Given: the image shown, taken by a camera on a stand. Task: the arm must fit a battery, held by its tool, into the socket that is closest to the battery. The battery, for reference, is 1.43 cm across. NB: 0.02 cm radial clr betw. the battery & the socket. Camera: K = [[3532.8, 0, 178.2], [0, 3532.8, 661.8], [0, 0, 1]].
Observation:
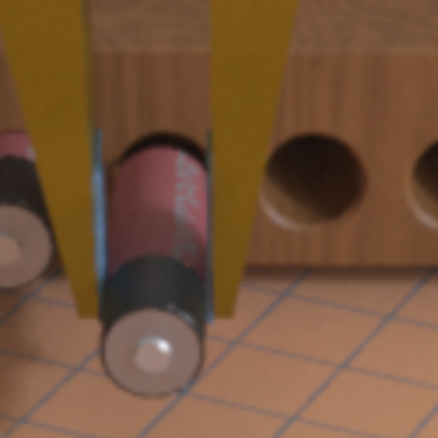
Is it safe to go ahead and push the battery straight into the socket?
Yes. It's lined up and straight, so guide it straight in.
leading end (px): (161, 192)
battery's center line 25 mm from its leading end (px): (157, 269)
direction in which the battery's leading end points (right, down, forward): [0.02, -0.54, 0.84]
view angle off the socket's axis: 25 degrees
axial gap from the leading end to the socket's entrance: 3.6 mm
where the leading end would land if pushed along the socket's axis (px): (162, 181)
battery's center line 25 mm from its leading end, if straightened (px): (157, 269)
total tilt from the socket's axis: 0 degrees
